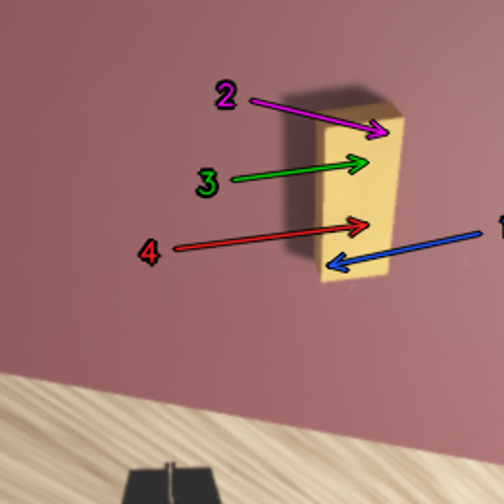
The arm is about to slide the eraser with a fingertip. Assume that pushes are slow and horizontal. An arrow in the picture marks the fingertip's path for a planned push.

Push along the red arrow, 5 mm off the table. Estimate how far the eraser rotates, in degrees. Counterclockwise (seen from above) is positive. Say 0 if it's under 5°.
37
